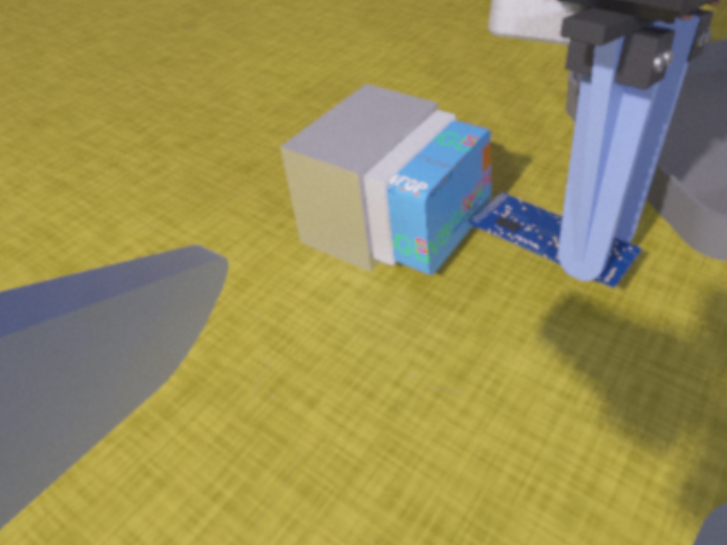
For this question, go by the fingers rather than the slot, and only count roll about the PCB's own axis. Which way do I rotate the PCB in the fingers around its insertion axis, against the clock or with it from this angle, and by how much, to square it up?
With the clock, 8°
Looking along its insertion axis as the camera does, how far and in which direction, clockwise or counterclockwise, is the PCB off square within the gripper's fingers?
It's 8° counterclockwise off square in the fingers.
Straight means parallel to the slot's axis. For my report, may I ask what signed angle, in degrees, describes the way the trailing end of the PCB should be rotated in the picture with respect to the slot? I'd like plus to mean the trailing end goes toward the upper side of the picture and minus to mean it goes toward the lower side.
+4°
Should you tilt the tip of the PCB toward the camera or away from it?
toward
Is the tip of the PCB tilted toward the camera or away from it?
away
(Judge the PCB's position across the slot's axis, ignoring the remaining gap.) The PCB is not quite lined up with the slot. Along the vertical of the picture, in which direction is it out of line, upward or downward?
Upward
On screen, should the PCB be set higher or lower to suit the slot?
lower
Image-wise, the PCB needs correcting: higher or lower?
Lower
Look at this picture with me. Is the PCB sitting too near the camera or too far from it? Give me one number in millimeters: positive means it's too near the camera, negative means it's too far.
-8.3 mm
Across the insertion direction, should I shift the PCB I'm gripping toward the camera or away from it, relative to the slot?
I should shift it toward the camera.
